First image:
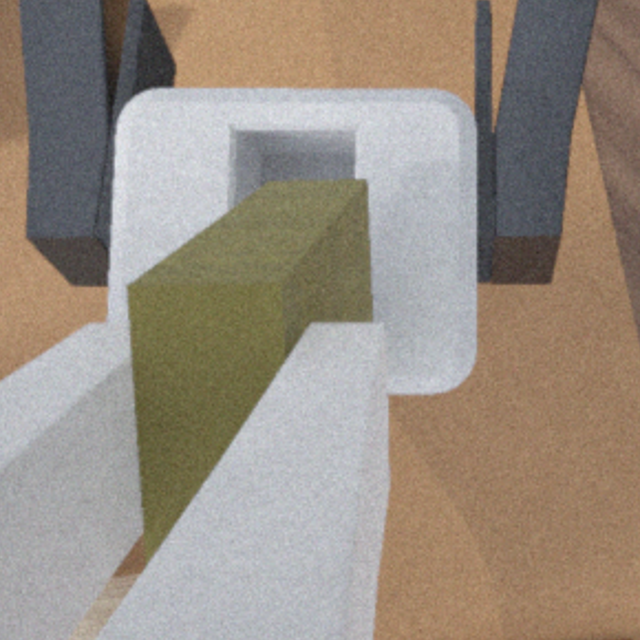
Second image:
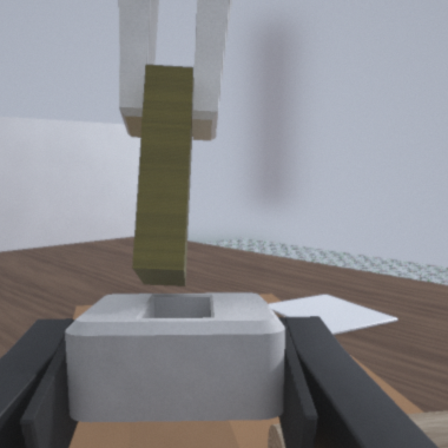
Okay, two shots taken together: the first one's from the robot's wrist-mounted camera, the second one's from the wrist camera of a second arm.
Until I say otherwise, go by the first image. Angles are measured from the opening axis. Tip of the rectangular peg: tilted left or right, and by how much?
Right by 3°

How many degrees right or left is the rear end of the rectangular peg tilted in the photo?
3° left.

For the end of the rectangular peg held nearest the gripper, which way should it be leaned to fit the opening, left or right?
right

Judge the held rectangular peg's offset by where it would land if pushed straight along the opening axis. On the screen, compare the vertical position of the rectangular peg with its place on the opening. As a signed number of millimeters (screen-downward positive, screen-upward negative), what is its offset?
+6 mm

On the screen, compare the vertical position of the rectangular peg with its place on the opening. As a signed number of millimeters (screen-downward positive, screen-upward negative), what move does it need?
-6 mm

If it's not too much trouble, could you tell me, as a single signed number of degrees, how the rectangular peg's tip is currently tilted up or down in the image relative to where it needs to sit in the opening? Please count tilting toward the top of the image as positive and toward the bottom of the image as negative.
+17°

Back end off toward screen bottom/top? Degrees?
Toward screen bottom, 17°

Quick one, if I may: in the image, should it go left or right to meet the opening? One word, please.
left
